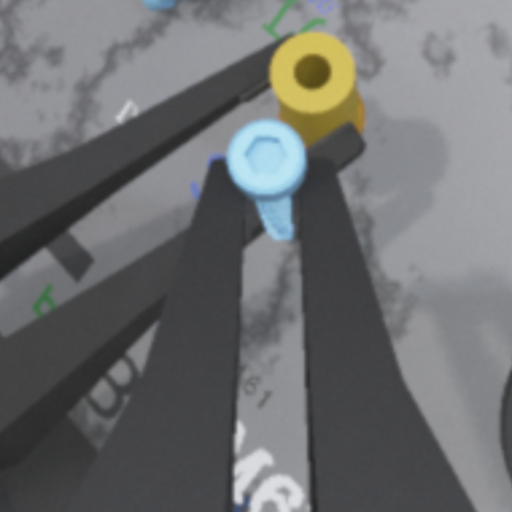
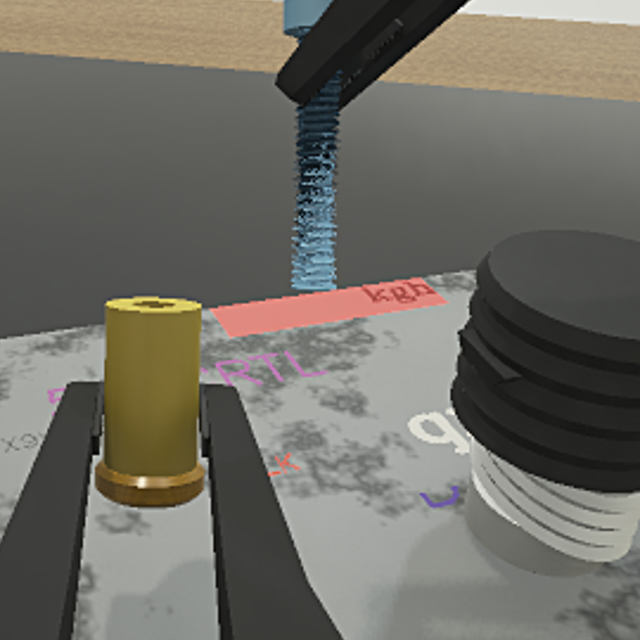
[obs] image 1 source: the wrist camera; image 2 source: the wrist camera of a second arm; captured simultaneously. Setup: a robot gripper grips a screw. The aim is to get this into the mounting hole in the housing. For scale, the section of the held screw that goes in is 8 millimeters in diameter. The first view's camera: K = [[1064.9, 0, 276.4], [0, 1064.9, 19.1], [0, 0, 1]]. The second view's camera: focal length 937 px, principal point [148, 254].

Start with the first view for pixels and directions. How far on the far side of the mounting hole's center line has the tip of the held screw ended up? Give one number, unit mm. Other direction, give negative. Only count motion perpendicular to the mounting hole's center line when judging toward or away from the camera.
-31.0
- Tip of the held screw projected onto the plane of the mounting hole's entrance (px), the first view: [287, 227]
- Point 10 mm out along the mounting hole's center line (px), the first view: [309, 56]
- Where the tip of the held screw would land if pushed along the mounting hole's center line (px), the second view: [311, 325]
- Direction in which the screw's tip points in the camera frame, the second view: [-0.02, 1.00, 0.05]
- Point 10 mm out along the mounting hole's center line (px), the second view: [154, 253]
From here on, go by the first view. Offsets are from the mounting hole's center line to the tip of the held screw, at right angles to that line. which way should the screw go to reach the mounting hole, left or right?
right
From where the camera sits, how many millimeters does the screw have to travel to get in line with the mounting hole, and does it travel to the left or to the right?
15.1 mm, to the right
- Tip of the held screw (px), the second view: [313, 289]
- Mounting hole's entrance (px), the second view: [153, 304]
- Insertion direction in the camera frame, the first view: [0.10, 0.36, 0.93]
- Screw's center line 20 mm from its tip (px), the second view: [316, 172]
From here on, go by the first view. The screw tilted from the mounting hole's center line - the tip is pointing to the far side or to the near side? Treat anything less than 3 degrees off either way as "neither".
neither
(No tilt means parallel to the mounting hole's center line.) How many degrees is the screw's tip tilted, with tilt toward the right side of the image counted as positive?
-2°
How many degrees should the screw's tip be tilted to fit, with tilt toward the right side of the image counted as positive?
2°
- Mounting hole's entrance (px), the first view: [312, 71]
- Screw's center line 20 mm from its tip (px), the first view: [277, 198]
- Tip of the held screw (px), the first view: [284, 221]
